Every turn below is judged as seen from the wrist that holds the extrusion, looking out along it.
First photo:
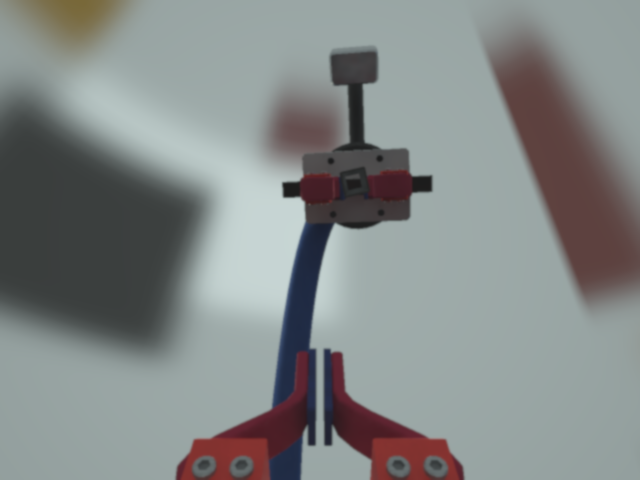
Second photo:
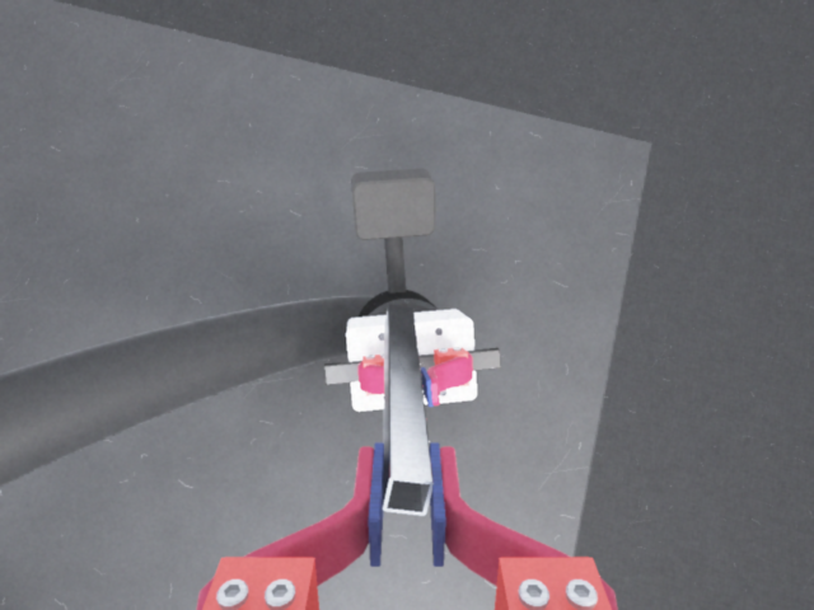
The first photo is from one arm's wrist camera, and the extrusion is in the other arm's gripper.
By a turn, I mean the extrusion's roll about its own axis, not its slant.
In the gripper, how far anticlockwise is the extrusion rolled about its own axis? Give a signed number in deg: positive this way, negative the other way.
-10.6
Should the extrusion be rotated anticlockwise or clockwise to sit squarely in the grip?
anticlockwise
